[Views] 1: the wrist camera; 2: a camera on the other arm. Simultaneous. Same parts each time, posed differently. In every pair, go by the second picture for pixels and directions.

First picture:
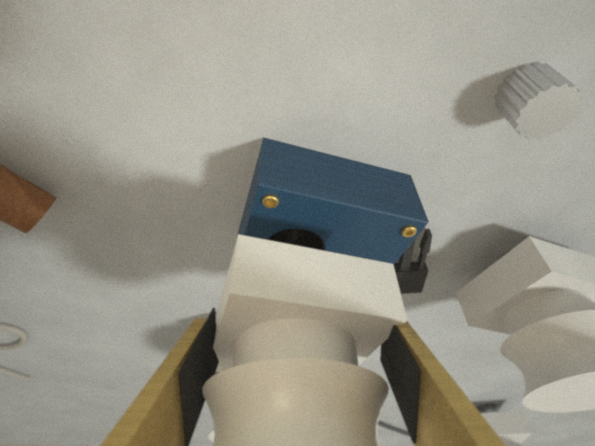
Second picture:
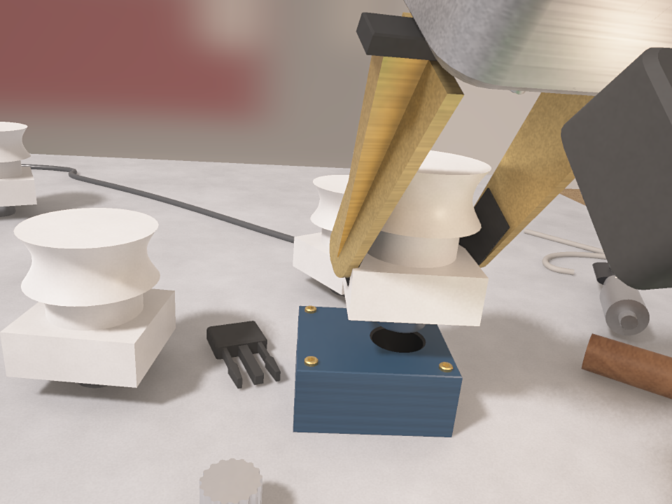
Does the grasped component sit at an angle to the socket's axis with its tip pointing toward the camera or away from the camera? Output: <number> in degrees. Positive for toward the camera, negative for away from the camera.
0
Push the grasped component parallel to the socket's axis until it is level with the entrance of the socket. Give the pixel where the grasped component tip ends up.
(397, 338)

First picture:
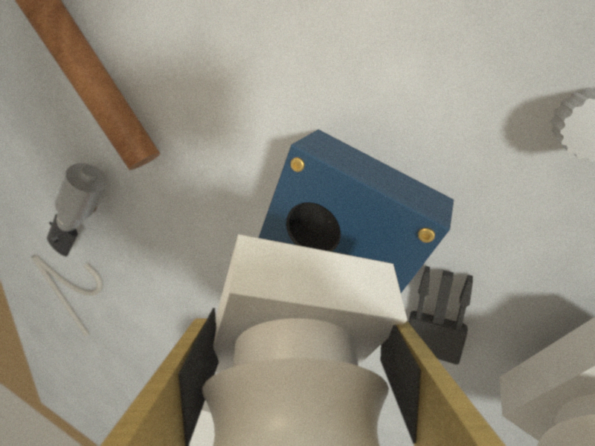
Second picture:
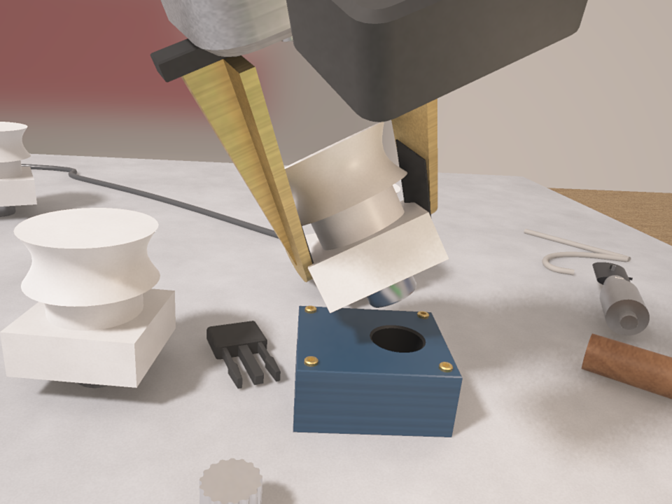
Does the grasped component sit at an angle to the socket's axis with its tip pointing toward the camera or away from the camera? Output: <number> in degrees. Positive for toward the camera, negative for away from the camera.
3
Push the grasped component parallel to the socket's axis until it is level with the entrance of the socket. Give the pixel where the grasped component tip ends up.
(389, 330)

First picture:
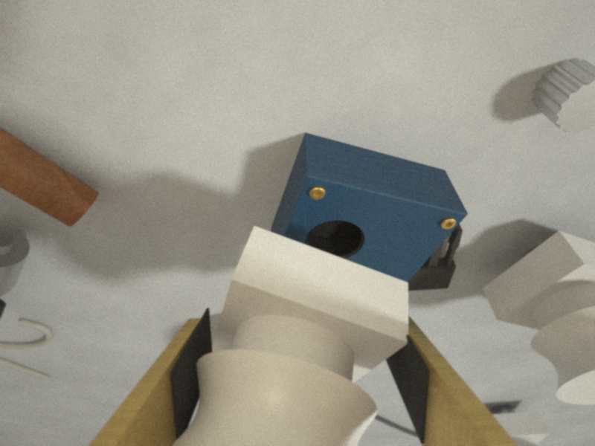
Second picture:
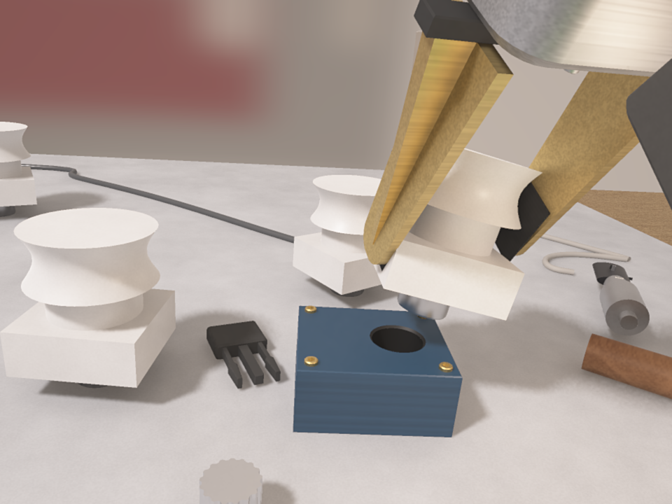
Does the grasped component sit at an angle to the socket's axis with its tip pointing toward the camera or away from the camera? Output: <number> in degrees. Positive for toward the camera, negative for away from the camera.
7
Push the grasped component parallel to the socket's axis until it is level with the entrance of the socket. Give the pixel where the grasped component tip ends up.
(417, 336)

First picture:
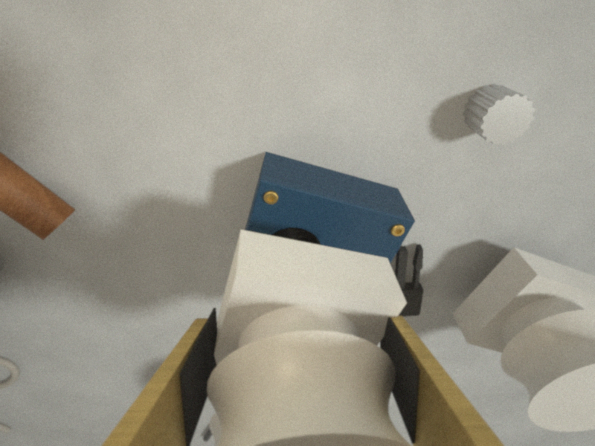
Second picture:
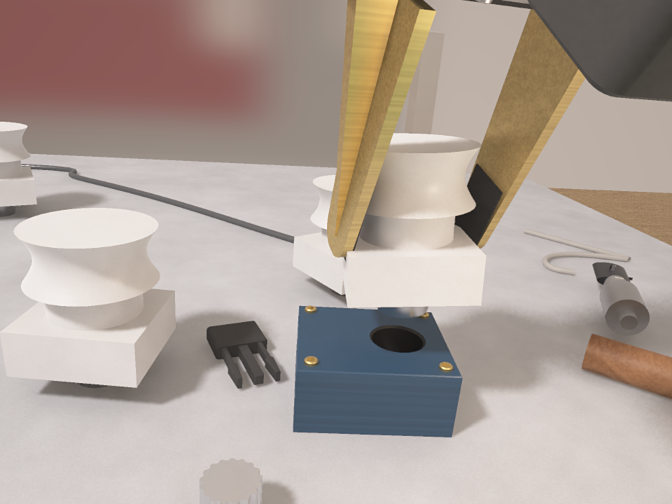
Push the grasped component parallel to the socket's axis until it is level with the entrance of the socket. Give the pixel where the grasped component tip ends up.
(397, 338)

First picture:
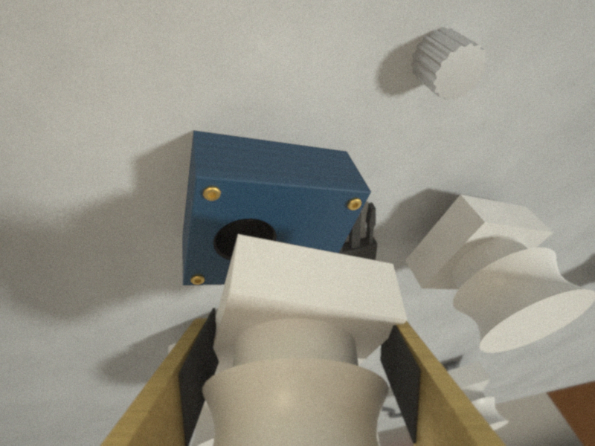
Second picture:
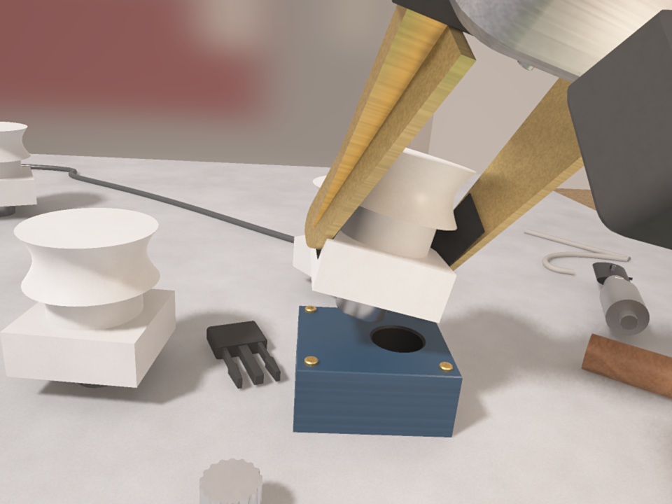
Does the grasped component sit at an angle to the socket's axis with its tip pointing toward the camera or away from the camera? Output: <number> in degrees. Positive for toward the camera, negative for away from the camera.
6
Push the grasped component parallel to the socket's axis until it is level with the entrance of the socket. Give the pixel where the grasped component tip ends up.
(357, 335)

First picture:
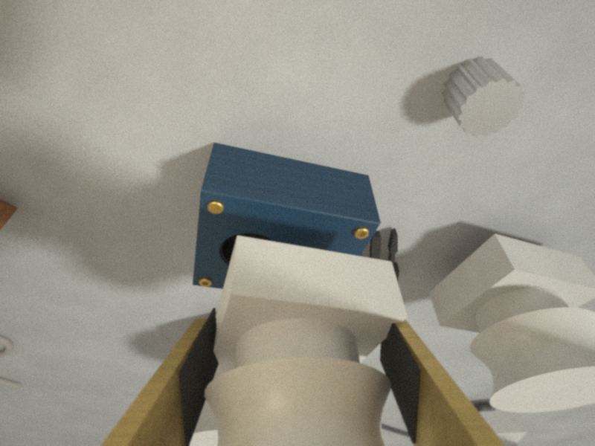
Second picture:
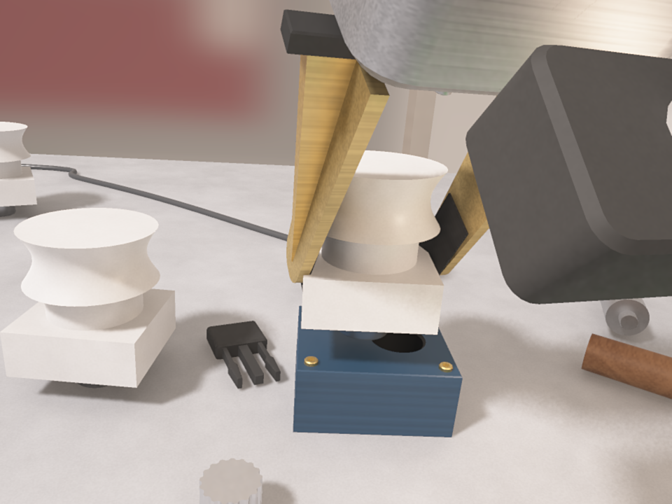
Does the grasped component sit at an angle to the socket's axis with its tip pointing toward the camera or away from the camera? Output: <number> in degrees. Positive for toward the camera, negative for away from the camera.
-1
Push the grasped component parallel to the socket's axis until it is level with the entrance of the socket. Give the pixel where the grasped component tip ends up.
(361, 342)
